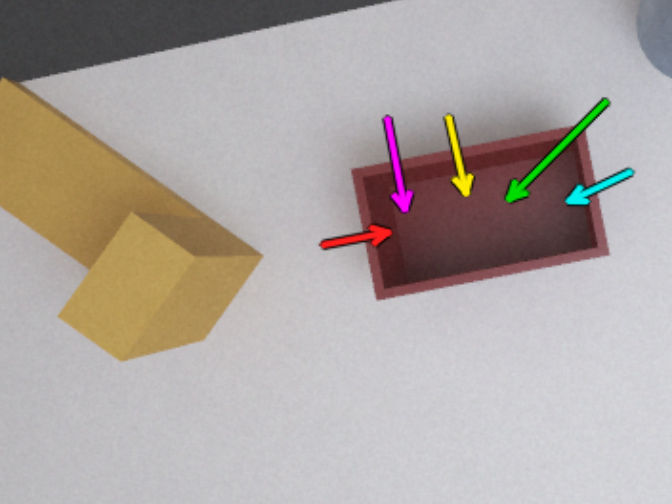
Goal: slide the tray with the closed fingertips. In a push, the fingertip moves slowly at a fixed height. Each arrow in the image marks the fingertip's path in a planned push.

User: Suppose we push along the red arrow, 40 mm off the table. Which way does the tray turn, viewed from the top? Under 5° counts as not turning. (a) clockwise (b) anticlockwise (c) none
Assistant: c
